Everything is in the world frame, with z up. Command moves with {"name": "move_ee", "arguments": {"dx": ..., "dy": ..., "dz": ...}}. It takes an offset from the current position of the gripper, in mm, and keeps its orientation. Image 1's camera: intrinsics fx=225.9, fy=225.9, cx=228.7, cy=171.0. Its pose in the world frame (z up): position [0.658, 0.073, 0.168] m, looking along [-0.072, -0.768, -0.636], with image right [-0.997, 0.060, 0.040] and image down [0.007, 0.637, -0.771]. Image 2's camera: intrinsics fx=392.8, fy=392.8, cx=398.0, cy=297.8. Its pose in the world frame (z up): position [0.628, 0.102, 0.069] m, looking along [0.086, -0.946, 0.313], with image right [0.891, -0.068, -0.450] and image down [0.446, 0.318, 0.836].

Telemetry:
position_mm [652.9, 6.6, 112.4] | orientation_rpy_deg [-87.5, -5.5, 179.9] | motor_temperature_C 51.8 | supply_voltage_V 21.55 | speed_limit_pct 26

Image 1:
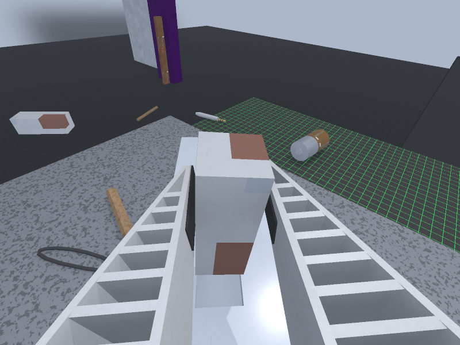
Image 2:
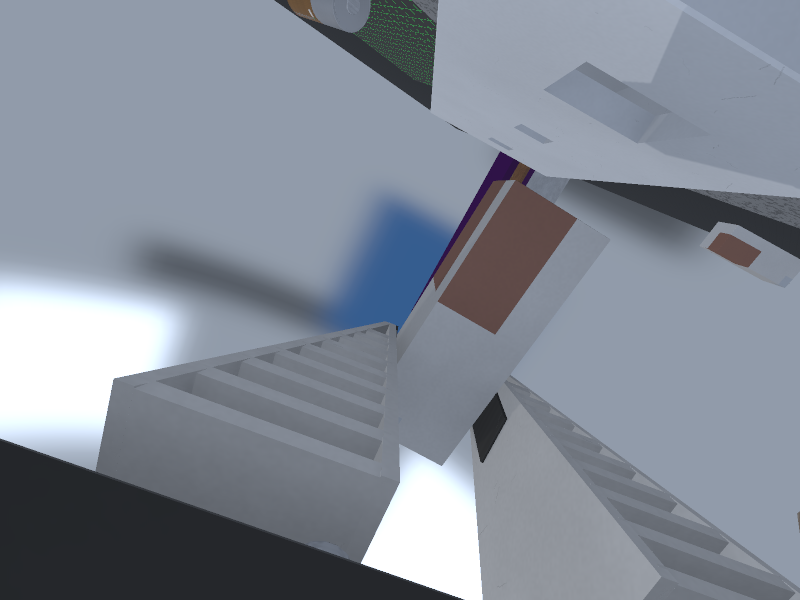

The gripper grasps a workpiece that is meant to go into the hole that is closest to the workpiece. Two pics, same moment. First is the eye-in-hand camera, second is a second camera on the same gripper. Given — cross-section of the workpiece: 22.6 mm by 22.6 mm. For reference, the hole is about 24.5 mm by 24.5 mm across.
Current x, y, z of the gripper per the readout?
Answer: [652.9, 6.6, 112.4]

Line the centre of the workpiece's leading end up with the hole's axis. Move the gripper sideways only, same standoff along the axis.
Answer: {"name": "move_ee", "arguments": {"dx": 0.0, "dy": 5.3, "dz": 0.0}}
